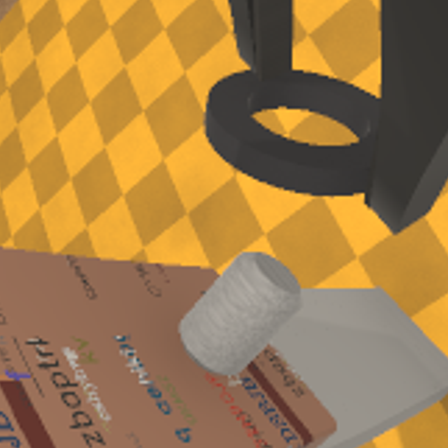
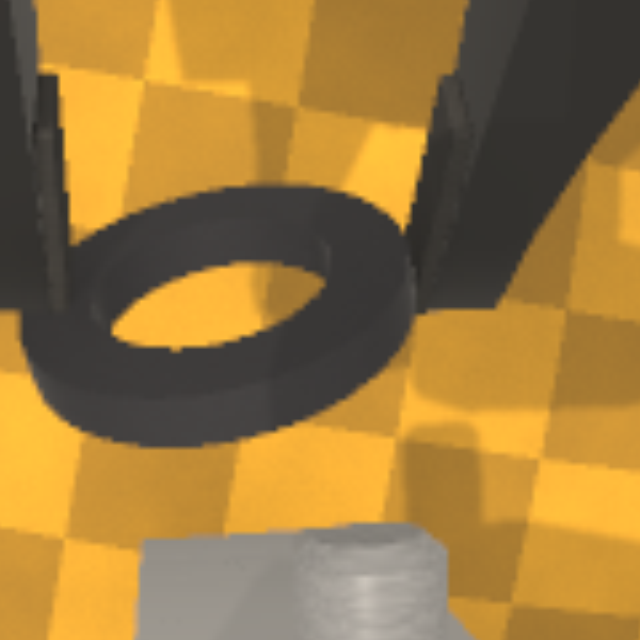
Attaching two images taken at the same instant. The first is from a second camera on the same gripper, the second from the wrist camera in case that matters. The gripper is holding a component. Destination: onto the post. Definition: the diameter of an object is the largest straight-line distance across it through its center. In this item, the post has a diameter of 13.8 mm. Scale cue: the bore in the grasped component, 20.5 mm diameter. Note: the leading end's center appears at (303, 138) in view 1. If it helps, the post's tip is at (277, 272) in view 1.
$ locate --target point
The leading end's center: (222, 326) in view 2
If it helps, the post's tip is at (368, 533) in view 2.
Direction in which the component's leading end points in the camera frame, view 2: [0.22, 0.87, 0.44]
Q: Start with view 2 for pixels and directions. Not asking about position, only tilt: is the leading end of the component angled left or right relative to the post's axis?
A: Right
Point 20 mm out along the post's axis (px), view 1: (355, 183)
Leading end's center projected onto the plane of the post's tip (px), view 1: (233, 223)
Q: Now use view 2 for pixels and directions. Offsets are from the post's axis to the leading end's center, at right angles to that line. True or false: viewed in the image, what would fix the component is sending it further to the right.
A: True
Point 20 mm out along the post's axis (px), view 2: (356, 308)
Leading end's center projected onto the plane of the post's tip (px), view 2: (235, 547)
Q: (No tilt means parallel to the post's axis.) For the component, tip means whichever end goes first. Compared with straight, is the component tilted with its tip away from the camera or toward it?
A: It's tilted with its tip away from the camera.
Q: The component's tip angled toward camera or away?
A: away
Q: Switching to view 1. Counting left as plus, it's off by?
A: 11.2 mm
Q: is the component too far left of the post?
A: yes
